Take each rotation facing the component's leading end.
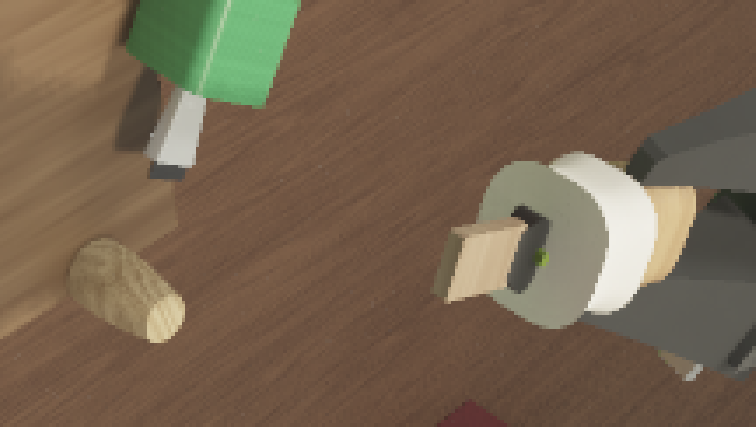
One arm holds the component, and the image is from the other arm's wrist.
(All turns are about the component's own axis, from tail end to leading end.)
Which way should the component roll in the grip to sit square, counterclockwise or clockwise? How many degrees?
Clockwise, 16°
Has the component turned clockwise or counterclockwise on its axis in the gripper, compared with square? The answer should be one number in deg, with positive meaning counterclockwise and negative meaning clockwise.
16
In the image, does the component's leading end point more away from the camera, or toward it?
Toward
